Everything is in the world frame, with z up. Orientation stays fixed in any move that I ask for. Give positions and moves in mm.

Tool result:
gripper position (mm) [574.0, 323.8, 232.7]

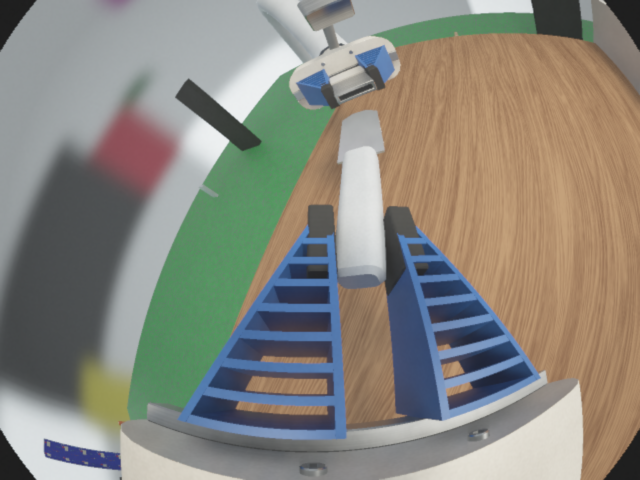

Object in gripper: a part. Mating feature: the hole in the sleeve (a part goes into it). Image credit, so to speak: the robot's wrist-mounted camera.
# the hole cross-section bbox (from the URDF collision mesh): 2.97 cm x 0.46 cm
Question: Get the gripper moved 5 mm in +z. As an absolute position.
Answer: [574.0, 323.8, 237.7]
